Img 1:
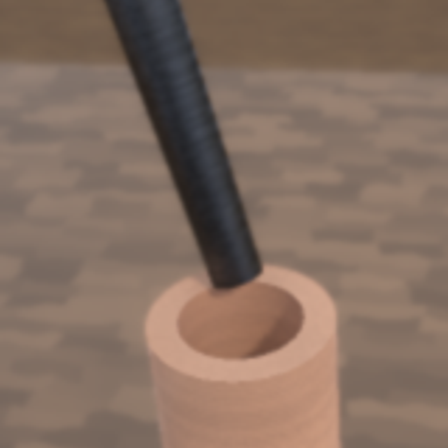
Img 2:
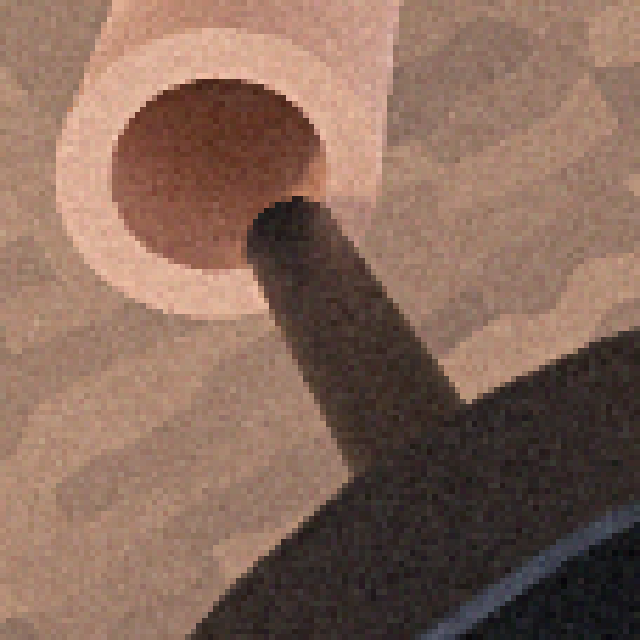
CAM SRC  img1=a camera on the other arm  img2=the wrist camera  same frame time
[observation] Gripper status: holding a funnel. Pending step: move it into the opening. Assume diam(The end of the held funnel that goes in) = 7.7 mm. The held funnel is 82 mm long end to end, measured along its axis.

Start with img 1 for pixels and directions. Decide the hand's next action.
Tilt the funnel's tail end 13.1° right and 12.7° towards the camera, pivoting on its tip. Move the funnel 6 mm towards the camera. Then push it straight in.
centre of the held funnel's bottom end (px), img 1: [237, 276]
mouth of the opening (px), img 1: [240, 318]
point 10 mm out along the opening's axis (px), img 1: [233, 241]
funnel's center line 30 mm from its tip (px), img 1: [148, 20]
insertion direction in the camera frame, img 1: [0.05, 0.84, 0.54]
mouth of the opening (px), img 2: [219, 175]
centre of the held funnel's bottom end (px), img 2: [290, 241]
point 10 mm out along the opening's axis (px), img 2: [201, 246]
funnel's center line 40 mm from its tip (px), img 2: [478, 555]
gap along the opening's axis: 1 mm
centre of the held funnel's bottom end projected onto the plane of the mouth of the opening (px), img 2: [292, 233]
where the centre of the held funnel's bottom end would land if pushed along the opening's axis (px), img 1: [238, 284]
